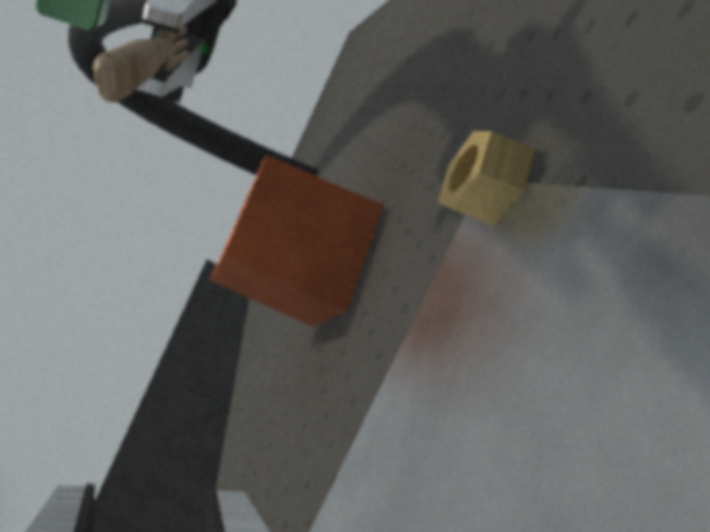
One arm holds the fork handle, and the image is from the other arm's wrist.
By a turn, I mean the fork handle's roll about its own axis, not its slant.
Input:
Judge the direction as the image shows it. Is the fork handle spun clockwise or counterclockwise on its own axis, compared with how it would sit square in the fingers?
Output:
Counterclockwise
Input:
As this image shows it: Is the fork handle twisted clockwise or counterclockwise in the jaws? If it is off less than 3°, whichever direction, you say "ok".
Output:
Counterclockwise
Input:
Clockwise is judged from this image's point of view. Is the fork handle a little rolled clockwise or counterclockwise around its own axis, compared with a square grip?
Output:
Counterclockwise
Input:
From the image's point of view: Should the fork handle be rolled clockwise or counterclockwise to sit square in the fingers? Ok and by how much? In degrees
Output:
Clockwise, 21°
